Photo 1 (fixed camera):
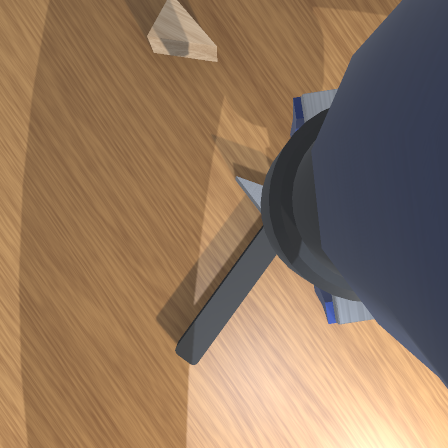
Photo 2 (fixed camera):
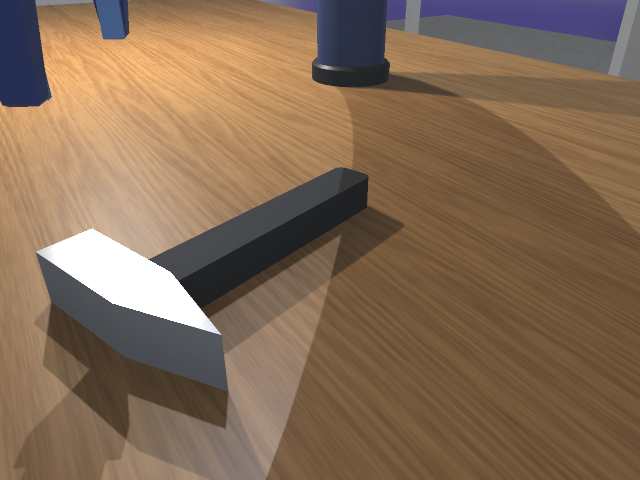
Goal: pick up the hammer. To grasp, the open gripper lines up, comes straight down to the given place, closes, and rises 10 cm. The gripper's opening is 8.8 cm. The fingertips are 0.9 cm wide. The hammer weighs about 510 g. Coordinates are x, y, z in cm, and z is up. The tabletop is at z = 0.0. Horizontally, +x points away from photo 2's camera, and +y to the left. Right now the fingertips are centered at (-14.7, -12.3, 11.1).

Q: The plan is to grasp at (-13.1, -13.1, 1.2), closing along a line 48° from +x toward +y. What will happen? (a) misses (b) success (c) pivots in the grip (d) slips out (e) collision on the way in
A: b
